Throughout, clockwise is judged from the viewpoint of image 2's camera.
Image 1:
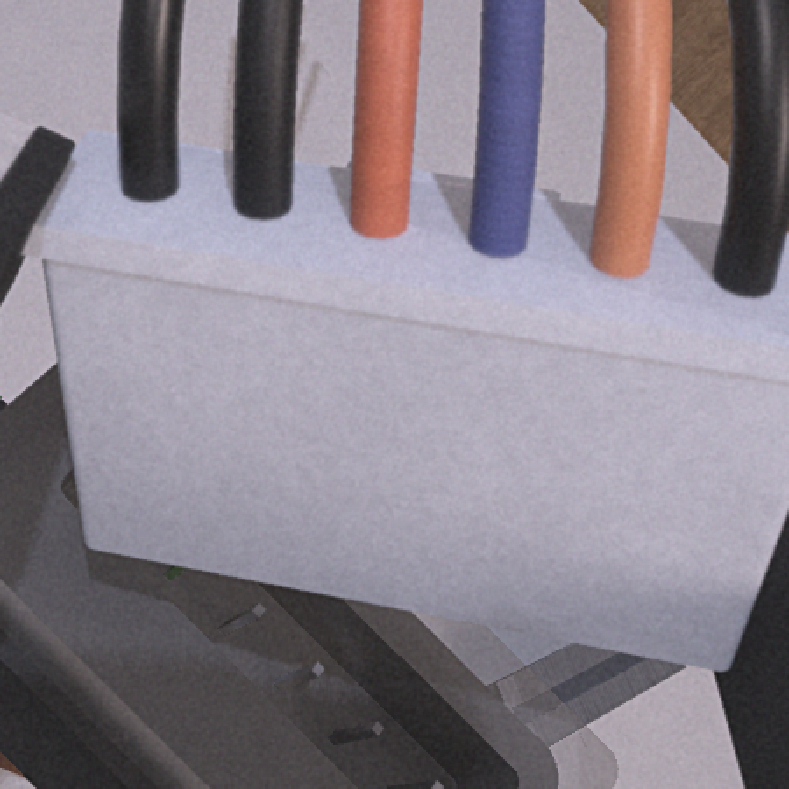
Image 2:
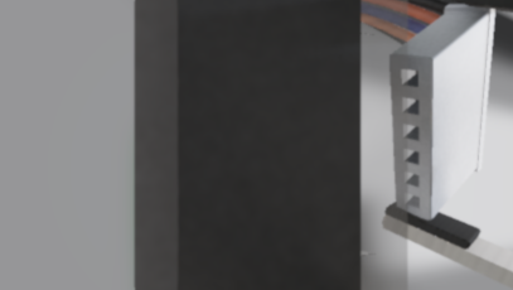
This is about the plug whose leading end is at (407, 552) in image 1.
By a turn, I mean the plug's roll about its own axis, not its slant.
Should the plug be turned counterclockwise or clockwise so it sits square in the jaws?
clockwise

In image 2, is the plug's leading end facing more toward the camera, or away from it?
toward
